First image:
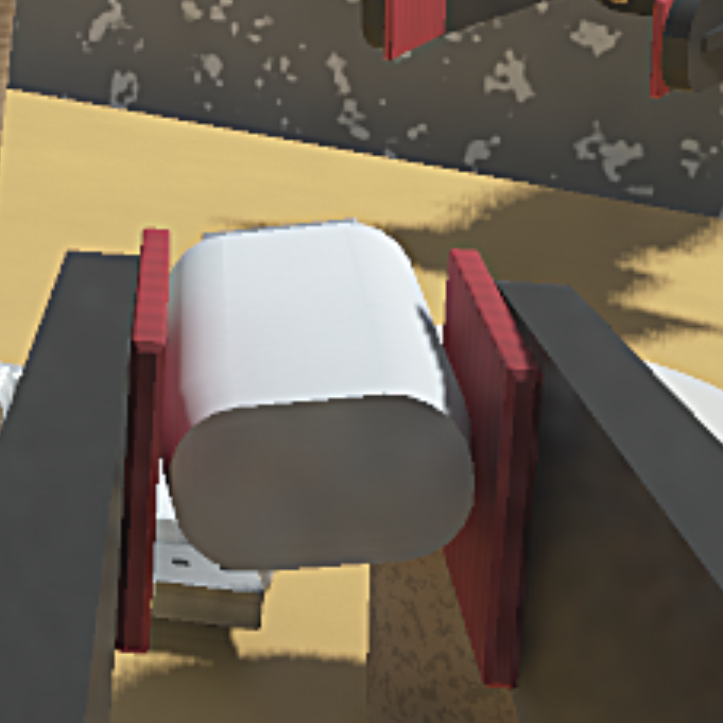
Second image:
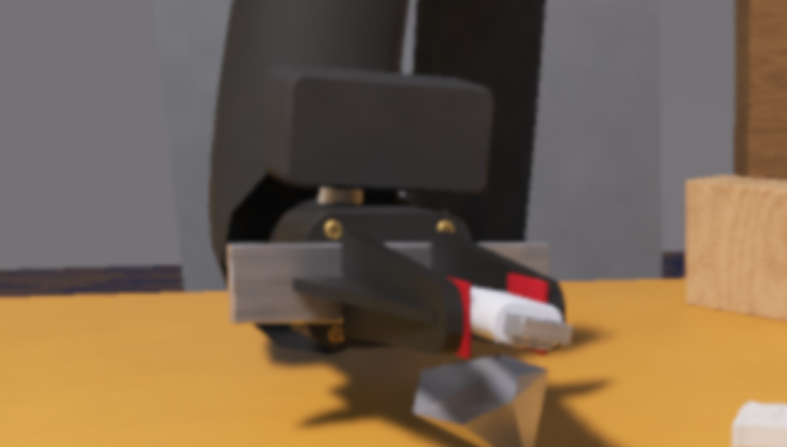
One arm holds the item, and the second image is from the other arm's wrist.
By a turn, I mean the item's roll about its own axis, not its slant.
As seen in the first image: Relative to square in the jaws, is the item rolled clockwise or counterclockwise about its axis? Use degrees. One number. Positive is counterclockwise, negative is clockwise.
10.0
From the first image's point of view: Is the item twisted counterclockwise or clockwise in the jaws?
counterclockwise
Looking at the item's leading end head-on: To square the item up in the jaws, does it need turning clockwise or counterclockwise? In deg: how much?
10.0 deg counterclockwise
